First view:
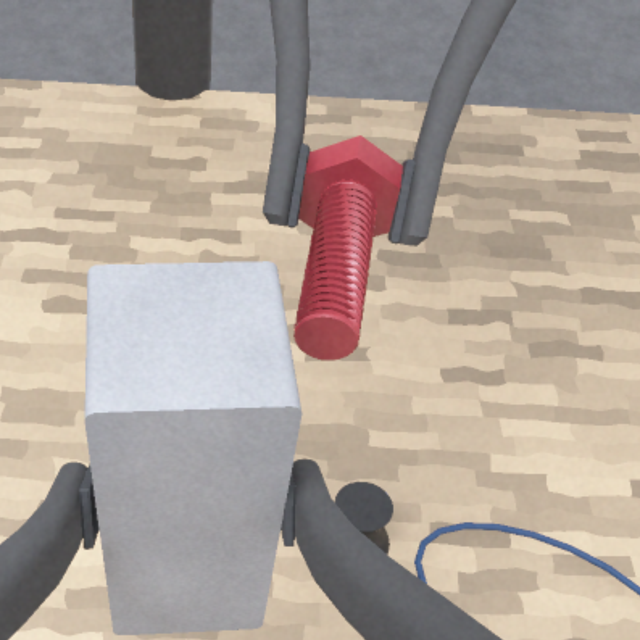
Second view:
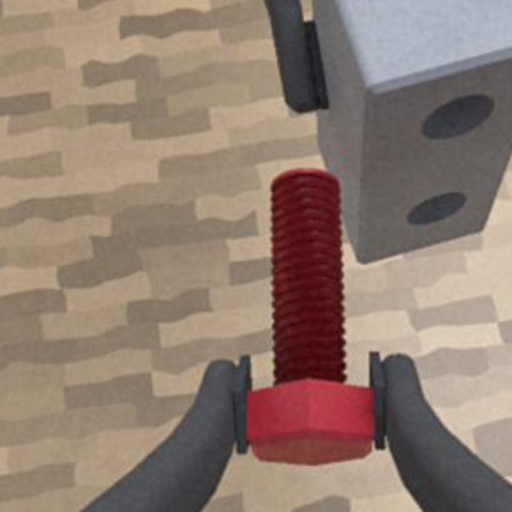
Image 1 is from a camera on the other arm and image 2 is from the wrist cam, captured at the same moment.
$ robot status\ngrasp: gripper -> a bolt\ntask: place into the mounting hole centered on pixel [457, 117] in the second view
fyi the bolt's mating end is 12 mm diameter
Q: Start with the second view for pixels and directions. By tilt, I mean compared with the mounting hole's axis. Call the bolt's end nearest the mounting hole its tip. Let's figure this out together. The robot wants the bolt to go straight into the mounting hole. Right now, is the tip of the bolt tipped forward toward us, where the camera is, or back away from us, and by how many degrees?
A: Back away from us, 5 degrees.
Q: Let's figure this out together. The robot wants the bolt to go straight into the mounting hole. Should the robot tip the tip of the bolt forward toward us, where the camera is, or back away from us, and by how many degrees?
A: Forward toward us, 5 degrees.
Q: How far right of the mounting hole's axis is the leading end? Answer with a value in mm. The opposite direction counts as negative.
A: -27.2
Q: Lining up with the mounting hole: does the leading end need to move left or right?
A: right
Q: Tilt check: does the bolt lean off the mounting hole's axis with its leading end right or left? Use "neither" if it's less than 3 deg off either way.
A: right
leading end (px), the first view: (325, 339)
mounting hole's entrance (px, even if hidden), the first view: (175, 328)
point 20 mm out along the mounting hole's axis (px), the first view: (170, 250)
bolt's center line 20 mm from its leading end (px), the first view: (338, 263)
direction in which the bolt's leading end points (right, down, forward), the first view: [-0.19, 0.82, -0.54]
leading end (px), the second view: (305, 184)
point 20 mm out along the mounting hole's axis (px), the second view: (498, 225)
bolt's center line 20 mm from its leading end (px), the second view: (308, 295)
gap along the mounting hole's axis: 1.6 mm
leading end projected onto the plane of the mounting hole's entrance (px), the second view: (302, 176)
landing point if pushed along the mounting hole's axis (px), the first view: (327, 345)
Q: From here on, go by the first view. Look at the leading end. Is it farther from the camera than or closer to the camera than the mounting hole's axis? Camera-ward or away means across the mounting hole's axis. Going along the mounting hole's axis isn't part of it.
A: farther
